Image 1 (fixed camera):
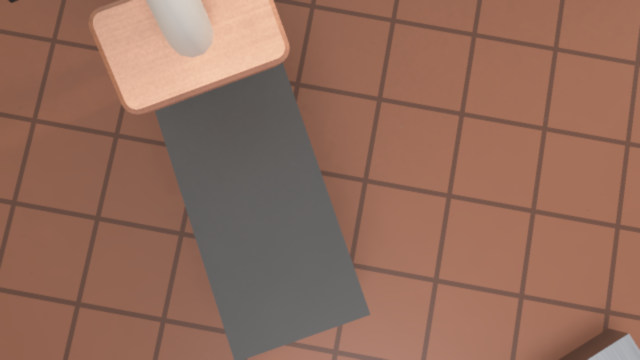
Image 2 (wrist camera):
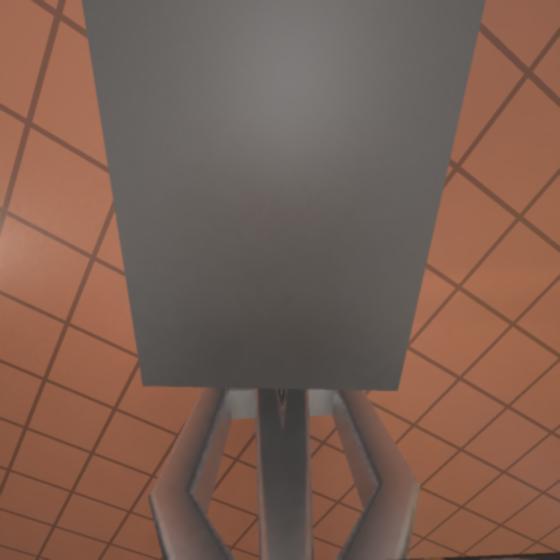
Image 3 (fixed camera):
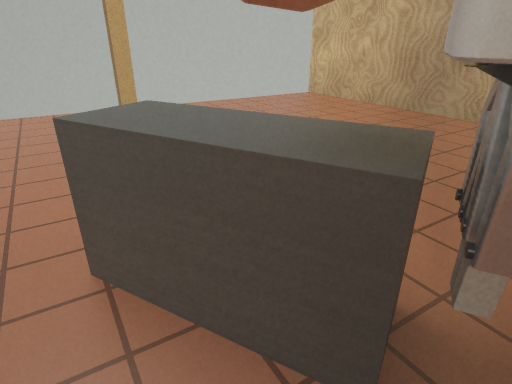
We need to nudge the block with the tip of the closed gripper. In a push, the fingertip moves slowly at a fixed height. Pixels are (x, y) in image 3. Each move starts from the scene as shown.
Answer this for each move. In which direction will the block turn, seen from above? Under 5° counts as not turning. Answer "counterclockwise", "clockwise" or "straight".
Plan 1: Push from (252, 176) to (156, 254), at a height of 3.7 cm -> counterclockwise
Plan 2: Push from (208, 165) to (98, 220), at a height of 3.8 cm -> counterclockwise
